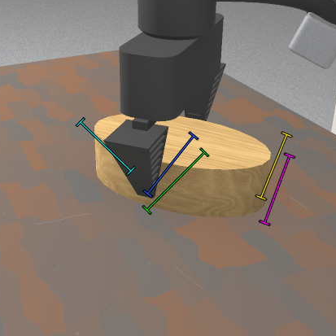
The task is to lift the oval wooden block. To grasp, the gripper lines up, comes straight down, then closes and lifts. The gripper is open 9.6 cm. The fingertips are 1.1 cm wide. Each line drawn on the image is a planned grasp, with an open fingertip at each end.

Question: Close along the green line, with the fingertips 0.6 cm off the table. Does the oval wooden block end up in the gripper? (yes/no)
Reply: yes
